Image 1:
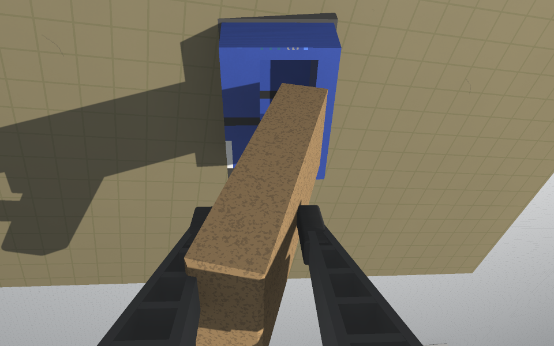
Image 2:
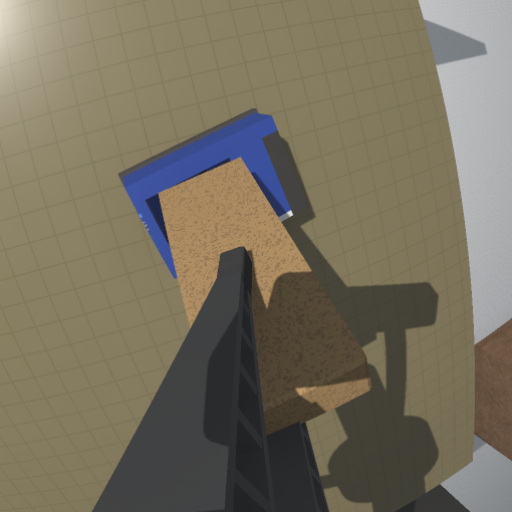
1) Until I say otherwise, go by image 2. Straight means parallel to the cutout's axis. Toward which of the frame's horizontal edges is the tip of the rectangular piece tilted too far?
Toward the top edge
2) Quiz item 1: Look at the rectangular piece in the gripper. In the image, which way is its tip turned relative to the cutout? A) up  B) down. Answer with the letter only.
A
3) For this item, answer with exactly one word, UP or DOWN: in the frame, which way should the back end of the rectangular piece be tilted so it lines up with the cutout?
UP
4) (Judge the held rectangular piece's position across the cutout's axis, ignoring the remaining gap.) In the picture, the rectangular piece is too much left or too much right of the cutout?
Too much right
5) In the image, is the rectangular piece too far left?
No
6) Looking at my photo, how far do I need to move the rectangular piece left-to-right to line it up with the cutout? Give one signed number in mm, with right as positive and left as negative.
-1.6 mm
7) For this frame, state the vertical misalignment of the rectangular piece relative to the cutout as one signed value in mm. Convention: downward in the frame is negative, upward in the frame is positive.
+7.9 mm
